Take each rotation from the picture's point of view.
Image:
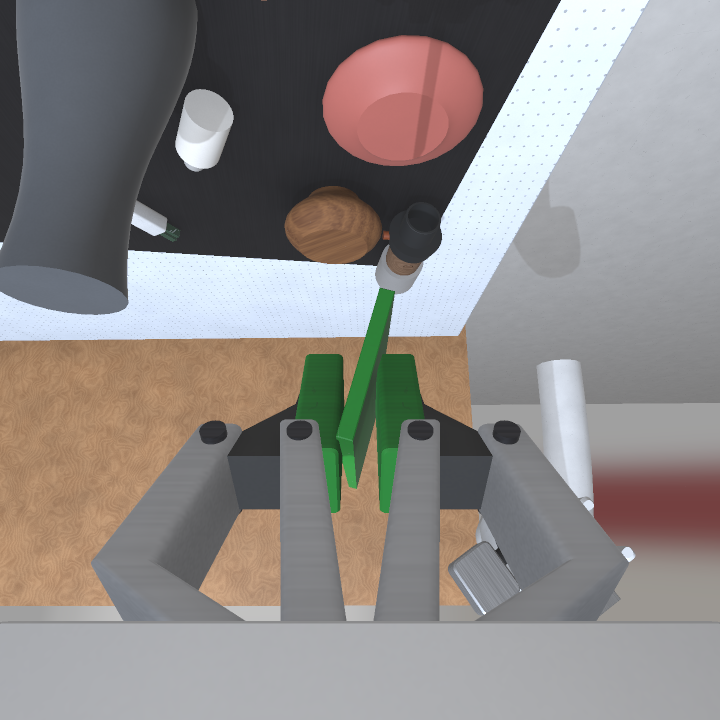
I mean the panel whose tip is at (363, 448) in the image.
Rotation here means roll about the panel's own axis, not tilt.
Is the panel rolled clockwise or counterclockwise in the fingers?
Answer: Clockwise

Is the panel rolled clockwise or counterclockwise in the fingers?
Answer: Clockwise
